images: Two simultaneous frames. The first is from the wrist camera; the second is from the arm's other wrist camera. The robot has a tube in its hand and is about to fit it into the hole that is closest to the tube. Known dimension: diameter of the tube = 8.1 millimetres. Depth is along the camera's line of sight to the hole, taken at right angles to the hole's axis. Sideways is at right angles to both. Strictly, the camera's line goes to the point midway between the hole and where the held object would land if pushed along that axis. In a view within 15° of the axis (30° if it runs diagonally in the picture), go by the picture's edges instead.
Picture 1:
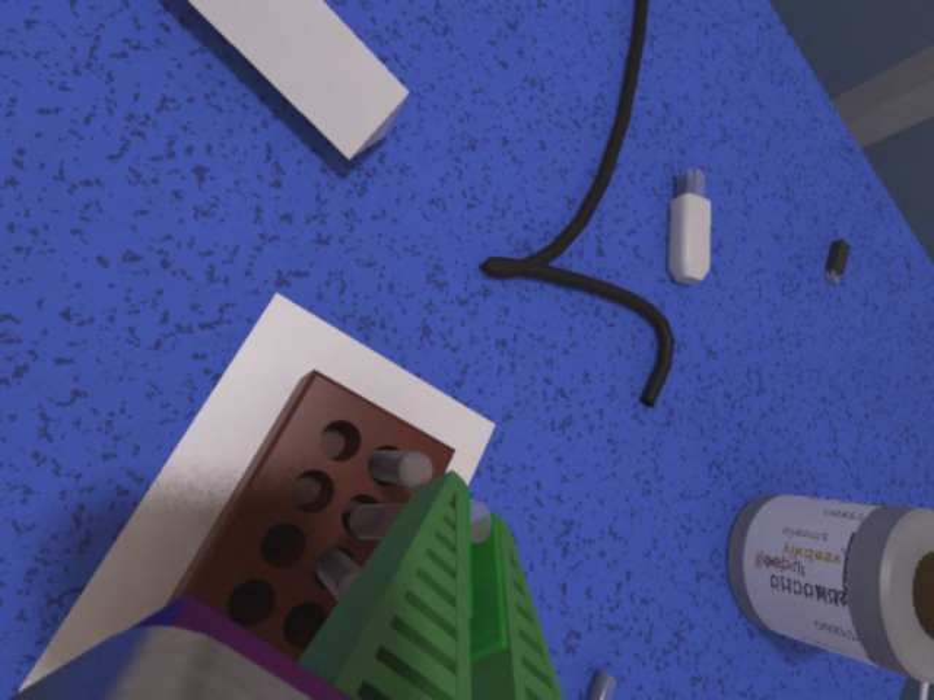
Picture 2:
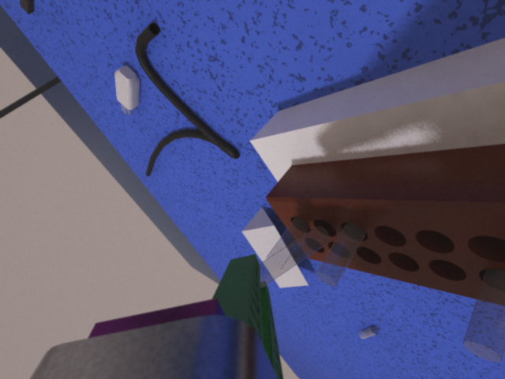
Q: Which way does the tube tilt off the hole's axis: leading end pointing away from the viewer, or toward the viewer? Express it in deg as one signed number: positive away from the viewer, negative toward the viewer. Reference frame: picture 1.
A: -15
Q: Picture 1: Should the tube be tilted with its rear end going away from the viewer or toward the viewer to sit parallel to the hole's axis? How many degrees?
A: Toward, 15°
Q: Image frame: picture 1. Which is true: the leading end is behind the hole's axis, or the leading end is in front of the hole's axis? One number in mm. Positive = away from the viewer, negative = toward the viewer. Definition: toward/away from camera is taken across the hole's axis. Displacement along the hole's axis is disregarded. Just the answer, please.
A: -0.1
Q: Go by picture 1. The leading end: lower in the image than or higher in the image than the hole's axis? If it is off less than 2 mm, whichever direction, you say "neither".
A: neither
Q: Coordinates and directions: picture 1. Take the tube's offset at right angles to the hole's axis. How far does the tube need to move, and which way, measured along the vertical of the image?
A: 1.3 mm toward the top
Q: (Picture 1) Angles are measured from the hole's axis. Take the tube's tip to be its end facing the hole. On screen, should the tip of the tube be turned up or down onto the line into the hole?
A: up
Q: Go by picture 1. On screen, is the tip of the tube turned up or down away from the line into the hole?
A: down
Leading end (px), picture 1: (361, 521)
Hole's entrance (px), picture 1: (361, 515)
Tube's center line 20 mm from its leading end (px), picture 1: (411, 521)
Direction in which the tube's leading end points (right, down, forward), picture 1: [-0.69, 0.20, 0.70]
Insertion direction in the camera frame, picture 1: [-0.41, 0.13, 0.90]
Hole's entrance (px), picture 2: (324, 228)
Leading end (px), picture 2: (324, 233)
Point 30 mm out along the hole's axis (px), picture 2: (287, 285)
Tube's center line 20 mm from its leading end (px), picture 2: (285, 259)
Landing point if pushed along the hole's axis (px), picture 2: (327, 228)
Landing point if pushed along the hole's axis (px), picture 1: (359, 520)
